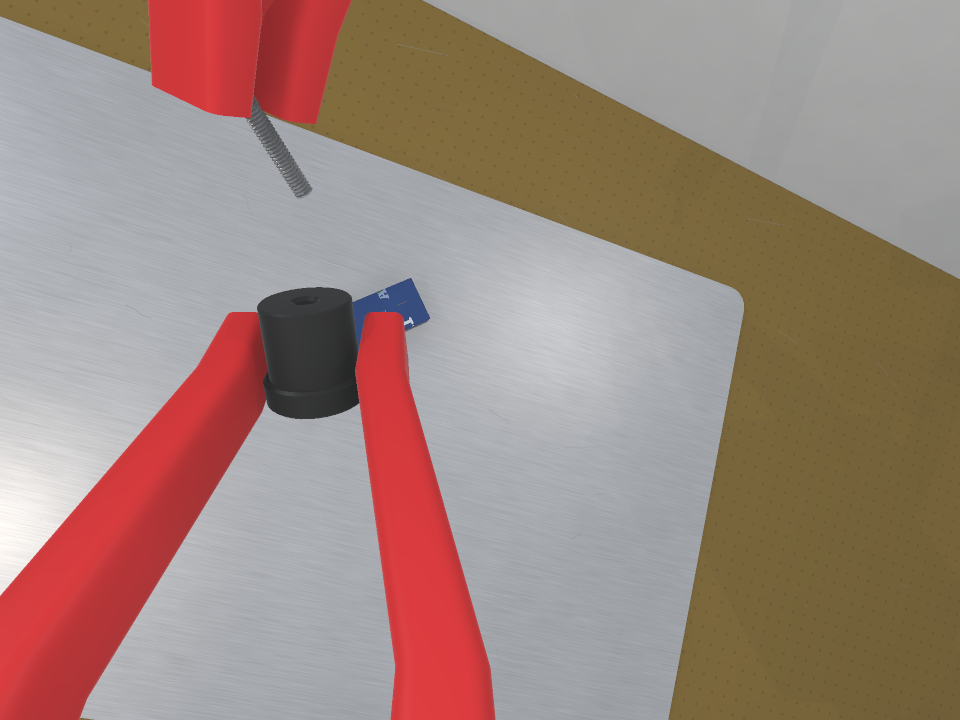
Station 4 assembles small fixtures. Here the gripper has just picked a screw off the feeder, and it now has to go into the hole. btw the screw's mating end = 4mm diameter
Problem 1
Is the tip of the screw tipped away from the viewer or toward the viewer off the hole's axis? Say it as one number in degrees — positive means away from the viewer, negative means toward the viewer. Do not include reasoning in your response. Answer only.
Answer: 17
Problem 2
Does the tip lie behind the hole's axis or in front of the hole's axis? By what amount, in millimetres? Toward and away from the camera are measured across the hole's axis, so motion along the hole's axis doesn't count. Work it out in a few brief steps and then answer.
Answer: Tip at (304, 193), hole at (304, 300)
Gap along the axis ≈ 22.6 mm
Pushed straight in, it lands at (318, 295)
Its miss has a component of 3.4 px away from the viewer
Scale that way ≈ 1.3 px/mm
Offset = 3.4 / 1.3 = 2.6 mm
So: behind, 2.6 mm
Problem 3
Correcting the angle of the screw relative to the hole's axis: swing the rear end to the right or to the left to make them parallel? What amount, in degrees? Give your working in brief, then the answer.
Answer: Tip at (304, 193)
10 mm back along its center line: (278, 151)
If it were straight, that would be at (297, 143)
The difference has a component of 20.6 px to the left
At about 5.1 px/mm, that's 20.6 / 5.1 = 4.0 mm
Its rear end leans asin(4.0 / 10) = 24° that way, so its tip points to the right
So: right, 24°
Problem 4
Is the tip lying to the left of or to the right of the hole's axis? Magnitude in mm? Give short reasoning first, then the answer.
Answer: Tip at (304, 193), hole at (304, 300)
Gap along the axis ≈ 22.6 mm
Pushed straight in, it lands at (318, 295)
Its miss has a component of 14.0 px to the right
Scale that way ≈ 4.6 px/mm
Offset = 14.0 / 4.6 = 3.0 mm
So: right, 3.0 mm
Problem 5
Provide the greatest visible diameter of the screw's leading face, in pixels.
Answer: 18 px
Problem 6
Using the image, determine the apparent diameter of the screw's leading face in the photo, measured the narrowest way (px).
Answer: 7 px
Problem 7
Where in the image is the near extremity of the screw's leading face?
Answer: (306, 196)
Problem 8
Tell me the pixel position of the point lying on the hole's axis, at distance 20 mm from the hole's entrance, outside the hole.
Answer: (291, 208)
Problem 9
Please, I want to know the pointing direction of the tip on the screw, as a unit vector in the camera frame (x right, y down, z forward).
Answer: [0.33, 0.65, 0.69]
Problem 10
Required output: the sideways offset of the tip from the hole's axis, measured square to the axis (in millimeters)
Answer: 4.0 mm
